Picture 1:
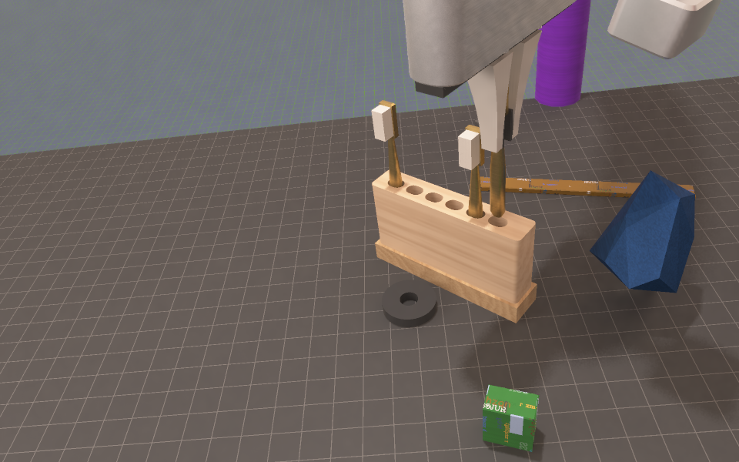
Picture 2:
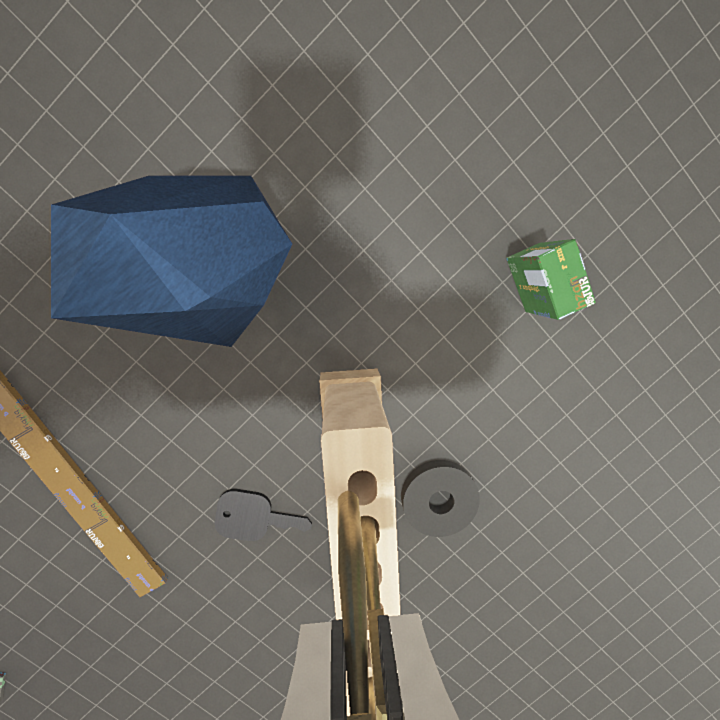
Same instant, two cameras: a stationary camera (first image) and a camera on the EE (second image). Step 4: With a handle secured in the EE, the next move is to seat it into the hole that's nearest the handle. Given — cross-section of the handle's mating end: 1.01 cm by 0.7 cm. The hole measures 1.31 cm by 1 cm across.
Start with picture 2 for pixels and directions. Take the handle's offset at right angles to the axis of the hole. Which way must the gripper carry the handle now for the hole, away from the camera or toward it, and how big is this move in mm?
Toward the camera, 3.3 mm.

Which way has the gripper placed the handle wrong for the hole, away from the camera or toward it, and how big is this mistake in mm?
Away from the camera, 3.3 mm.

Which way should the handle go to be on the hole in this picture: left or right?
right

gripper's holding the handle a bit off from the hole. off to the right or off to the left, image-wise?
to the left

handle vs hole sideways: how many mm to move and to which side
5.3 mm, right
